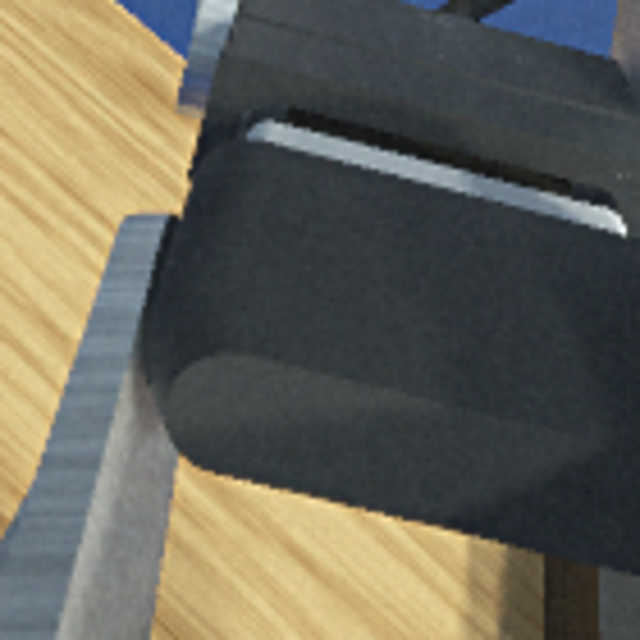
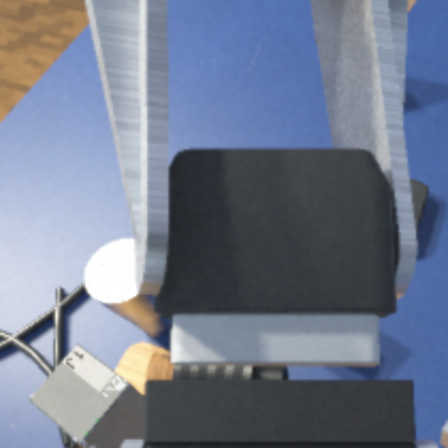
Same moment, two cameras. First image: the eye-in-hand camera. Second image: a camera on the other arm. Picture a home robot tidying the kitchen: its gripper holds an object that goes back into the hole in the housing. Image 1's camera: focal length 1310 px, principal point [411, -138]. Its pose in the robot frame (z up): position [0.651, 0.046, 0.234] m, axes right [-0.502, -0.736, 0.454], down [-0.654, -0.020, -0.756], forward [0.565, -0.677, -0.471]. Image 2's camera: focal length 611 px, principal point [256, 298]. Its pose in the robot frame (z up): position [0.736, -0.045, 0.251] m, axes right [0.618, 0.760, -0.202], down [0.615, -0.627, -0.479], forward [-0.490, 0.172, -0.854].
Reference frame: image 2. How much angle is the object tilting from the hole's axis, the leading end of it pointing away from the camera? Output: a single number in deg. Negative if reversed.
0
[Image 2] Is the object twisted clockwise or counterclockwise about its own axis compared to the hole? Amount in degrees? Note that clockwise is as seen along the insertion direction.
0°
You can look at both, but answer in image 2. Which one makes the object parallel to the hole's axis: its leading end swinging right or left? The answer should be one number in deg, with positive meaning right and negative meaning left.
0
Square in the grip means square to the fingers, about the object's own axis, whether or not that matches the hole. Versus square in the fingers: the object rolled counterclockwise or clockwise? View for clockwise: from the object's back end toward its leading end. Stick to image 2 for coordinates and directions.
Clockwise
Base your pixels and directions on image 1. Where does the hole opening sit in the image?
[429, 176]
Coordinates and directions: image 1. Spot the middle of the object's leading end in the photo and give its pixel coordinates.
[433, 192]
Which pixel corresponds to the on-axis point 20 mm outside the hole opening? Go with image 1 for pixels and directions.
[435, 298]
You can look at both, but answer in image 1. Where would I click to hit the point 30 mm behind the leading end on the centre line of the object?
[447, 406]
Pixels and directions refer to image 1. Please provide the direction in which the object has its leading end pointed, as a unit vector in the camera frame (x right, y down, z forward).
[-0.01, -0.21, 0.98]
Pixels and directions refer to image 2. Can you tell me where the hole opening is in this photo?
[277, 382]
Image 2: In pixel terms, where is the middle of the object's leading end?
[275, 364]
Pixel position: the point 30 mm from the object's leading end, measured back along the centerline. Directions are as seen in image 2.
[274, 191]
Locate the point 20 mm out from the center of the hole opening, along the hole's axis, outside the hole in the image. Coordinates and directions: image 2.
[276, 264]
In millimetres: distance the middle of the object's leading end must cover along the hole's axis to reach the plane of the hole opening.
2.9 mm
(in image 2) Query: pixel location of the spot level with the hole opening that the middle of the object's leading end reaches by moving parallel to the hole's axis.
[275, 382]
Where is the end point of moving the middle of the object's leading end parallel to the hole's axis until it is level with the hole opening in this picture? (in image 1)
[433, 177]
